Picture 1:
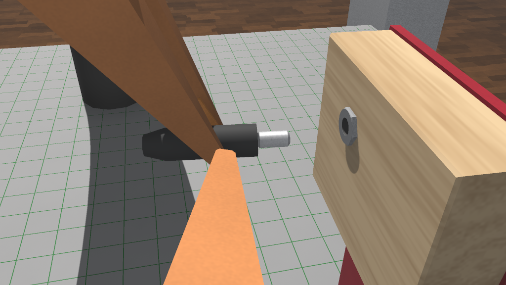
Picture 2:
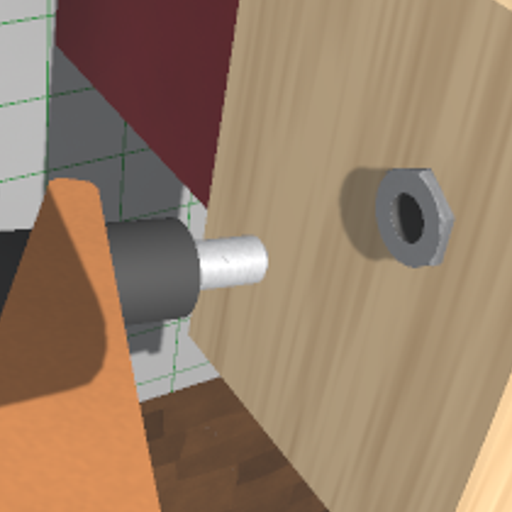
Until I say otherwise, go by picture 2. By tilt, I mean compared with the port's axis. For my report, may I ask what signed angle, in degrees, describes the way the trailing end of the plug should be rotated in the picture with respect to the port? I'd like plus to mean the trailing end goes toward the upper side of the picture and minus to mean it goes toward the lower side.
-6°
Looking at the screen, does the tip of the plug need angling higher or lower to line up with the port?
Higher
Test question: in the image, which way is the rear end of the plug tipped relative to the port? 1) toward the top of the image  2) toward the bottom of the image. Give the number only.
1
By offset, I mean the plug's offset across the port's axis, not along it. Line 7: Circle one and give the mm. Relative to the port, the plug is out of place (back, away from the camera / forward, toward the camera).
Back, away from the camera, 2.4 mm
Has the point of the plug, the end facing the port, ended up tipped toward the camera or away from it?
Away from it
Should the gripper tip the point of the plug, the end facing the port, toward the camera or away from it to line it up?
Toward the camera
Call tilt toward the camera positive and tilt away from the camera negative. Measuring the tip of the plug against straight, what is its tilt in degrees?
-3°
